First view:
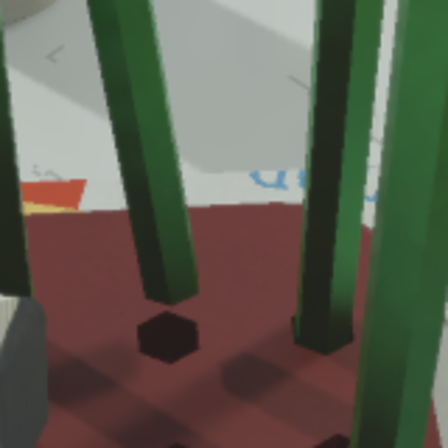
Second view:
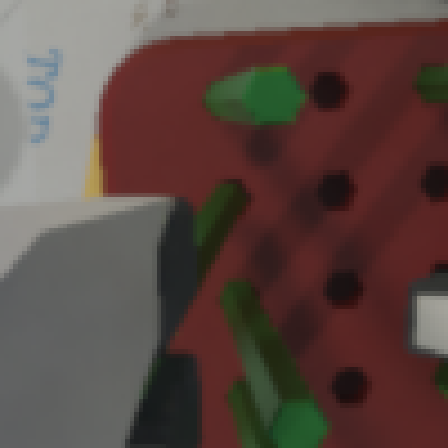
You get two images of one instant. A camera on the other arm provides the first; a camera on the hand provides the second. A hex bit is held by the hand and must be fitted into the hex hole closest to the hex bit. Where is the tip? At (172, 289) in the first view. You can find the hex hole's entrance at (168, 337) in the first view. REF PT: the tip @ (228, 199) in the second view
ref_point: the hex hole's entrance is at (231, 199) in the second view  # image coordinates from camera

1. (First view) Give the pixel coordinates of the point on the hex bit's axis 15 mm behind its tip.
(144, 136)
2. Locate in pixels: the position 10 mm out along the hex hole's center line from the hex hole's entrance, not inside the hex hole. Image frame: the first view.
(166, 257)
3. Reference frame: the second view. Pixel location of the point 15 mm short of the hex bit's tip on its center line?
(212, 225)
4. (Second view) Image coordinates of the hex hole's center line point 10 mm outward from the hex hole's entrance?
(236, 205)
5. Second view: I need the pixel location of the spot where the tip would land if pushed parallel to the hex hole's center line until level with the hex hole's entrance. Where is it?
(226, 196)
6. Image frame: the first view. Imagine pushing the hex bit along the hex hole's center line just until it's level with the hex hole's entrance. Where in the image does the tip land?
(173, 331)
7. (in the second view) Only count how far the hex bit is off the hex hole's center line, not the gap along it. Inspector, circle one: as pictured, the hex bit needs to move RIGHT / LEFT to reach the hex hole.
Right
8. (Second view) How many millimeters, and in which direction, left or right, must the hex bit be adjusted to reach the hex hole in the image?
1 mm, right
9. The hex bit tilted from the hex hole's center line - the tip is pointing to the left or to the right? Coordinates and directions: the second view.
right
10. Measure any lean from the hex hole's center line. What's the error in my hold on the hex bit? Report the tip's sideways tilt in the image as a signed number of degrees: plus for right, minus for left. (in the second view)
10°
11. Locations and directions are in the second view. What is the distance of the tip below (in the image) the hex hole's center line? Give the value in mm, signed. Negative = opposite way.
0
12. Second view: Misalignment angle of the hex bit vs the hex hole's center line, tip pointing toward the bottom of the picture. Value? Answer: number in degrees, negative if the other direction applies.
-7
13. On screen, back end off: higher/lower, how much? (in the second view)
Lower, 7°
